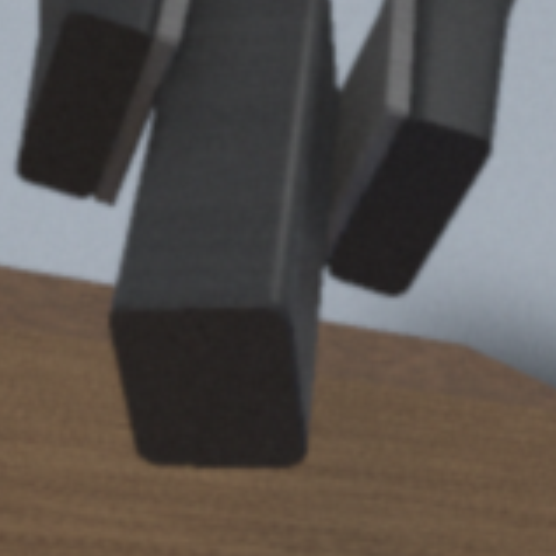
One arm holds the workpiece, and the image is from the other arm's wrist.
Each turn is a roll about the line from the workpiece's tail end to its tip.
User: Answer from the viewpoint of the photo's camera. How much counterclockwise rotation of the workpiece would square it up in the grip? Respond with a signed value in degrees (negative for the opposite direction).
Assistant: -25
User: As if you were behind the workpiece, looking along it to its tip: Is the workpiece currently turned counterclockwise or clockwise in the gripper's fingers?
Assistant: Clockwise
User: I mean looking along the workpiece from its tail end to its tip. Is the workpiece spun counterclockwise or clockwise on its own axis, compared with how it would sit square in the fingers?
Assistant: Clockwise
